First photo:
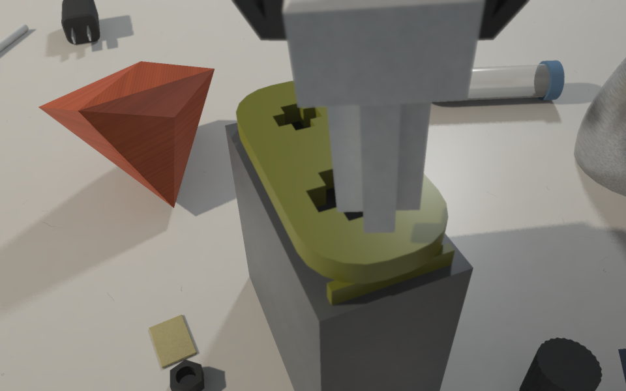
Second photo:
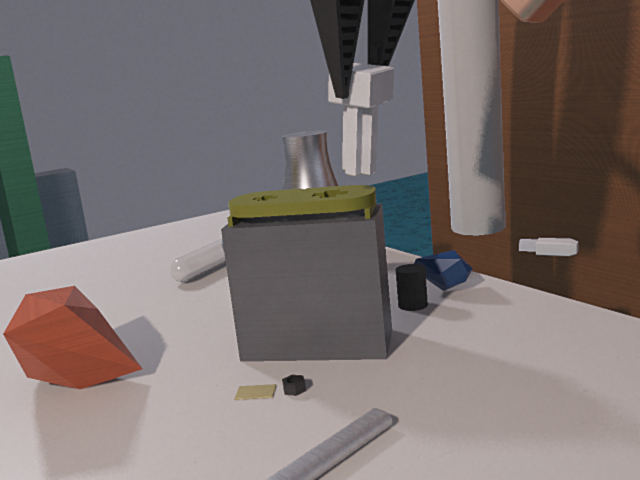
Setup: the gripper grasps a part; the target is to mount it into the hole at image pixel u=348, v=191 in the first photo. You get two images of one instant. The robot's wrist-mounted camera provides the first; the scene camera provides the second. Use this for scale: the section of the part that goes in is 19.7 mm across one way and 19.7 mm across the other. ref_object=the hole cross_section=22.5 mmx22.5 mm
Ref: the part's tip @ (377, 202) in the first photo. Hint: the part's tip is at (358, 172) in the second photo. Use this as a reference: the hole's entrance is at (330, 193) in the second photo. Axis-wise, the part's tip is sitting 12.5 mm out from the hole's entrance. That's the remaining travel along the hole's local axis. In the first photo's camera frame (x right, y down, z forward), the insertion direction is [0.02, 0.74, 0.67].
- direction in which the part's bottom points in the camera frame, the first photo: [0.09, 0.62, 0.78]
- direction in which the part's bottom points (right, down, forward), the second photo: [0.00, 0.92, 0.39]
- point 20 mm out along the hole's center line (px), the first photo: (349, 134)
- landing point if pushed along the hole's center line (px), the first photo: (374, 237)
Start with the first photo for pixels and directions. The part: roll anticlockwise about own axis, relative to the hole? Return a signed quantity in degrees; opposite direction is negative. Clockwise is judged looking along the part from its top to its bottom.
-24
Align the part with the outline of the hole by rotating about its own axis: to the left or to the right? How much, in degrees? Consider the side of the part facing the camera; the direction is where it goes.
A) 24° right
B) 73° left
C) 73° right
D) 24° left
A
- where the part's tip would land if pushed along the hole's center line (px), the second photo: (360, 191)
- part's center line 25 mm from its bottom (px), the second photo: (360, 132)
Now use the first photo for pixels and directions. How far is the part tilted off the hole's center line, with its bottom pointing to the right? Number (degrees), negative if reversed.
+3
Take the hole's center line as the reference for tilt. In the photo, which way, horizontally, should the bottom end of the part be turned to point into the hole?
Left
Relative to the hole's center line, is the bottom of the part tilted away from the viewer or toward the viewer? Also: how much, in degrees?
10° away
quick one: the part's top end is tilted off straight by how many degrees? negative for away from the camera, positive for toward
+10°
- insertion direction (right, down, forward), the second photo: [0.10, 0.96, 0.25]
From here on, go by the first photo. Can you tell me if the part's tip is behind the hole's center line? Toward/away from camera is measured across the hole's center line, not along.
no
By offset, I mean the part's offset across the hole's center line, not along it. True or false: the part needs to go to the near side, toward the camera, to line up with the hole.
False
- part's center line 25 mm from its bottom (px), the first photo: (377, 129)
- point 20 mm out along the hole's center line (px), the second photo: (327, 162)
